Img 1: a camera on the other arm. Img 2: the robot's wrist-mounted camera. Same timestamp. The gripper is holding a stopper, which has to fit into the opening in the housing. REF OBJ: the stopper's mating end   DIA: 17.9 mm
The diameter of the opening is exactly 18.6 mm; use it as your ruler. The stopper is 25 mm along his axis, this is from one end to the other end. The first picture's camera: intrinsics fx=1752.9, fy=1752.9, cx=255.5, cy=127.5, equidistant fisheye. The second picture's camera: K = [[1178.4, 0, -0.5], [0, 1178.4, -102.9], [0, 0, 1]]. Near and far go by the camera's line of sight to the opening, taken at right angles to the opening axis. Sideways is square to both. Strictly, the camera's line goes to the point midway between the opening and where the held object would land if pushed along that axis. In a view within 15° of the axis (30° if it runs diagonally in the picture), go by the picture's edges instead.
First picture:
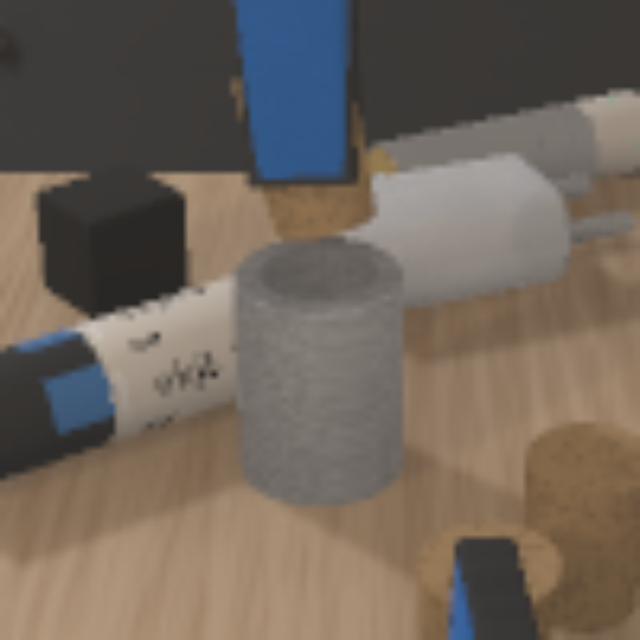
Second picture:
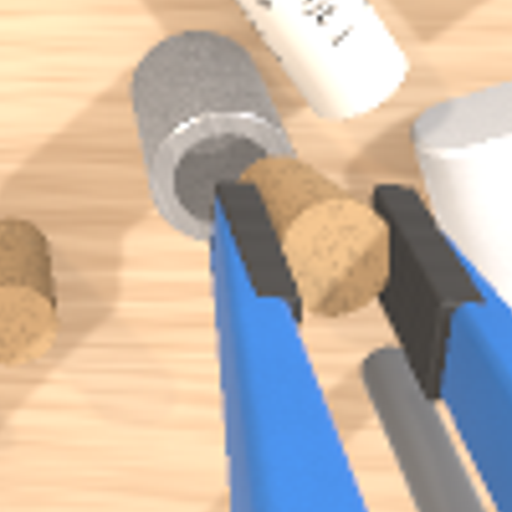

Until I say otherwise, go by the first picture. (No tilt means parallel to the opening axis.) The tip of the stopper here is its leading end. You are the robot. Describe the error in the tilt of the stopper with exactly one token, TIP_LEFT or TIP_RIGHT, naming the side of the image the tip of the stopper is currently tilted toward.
TIP_RIGHT

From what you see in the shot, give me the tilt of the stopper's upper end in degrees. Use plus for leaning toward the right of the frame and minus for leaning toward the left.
-11°

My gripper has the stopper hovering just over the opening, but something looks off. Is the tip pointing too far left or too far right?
Too far right.

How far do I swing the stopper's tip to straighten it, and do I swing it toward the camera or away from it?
9°, away from the camera

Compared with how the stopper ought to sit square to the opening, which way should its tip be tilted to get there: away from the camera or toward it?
Away from the camera

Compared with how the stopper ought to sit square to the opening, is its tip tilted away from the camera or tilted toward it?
Toward it

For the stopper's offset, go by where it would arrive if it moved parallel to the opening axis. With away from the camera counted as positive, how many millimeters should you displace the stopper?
-8.5 mm

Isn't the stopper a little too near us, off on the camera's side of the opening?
No
